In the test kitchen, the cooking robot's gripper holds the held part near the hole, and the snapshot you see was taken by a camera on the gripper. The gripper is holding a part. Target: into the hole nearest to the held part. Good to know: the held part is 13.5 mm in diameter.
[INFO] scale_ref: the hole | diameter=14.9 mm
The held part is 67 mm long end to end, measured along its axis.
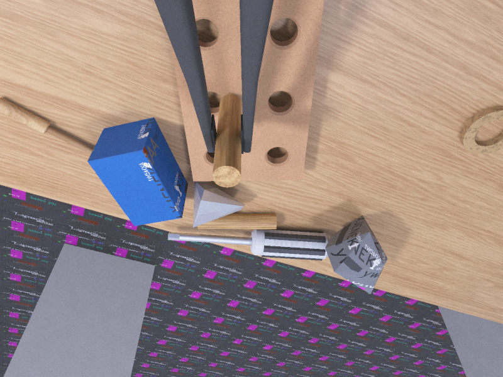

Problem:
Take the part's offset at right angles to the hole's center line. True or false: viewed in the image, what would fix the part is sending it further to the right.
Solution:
False

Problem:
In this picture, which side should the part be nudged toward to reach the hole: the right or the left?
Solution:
It should be nudged toward the left.

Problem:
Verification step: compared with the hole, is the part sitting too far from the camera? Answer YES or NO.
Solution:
NO

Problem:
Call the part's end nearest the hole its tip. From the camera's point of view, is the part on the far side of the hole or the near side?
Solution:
The near side

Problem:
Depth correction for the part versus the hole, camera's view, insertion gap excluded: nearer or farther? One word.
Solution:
farther
